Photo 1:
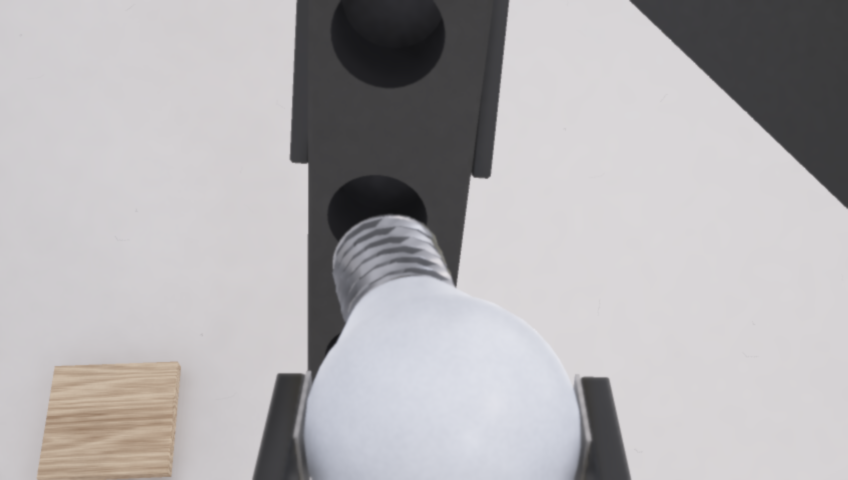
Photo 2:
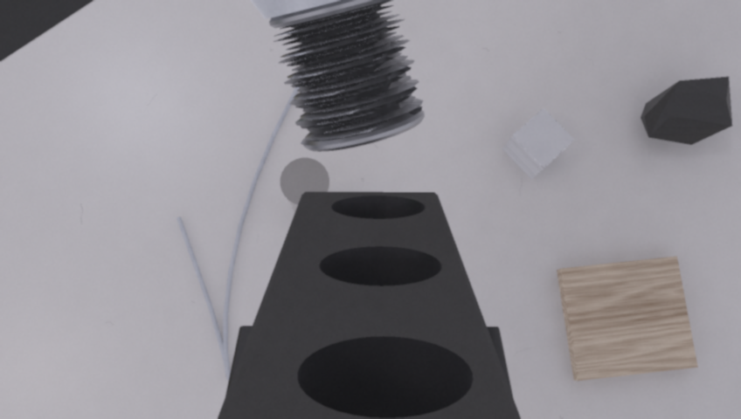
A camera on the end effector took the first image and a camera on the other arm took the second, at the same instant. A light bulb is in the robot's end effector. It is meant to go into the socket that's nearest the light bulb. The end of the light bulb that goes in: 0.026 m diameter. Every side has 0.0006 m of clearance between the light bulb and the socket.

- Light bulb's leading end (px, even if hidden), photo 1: (385,258)
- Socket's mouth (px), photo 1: (377,218)
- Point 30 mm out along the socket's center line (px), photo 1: (368,285)
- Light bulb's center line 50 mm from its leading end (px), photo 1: (433,405)
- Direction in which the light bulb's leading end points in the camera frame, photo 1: [-0.22, -0.55, 0.81]
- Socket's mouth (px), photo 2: (380,264)
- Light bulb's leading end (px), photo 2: (364,133)
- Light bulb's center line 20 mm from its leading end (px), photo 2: (339,33)
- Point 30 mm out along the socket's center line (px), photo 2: (381,130)
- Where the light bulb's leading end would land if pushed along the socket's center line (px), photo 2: (364,278)
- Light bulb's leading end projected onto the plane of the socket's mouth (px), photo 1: (392,190)

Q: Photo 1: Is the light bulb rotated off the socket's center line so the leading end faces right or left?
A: Left

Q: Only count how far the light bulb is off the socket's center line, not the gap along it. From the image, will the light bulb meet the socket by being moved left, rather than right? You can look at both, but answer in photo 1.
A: Yes

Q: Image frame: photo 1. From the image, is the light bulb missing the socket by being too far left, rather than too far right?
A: No

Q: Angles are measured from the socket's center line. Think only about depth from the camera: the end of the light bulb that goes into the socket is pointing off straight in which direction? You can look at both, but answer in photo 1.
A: Away from the camera

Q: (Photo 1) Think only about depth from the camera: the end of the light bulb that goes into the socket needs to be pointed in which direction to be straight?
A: Toward the camera

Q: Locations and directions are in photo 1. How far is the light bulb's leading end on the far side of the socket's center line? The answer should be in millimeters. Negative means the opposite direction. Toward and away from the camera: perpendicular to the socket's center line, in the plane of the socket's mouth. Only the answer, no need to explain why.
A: -9.4

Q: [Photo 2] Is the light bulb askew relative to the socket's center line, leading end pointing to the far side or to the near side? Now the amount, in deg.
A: Far side, 2°

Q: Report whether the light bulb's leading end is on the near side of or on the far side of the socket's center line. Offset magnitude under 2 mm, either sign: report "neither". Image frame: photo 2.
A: Near side

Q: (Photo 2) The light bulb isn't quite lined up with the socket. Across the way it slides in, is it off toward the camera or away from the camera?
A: toward
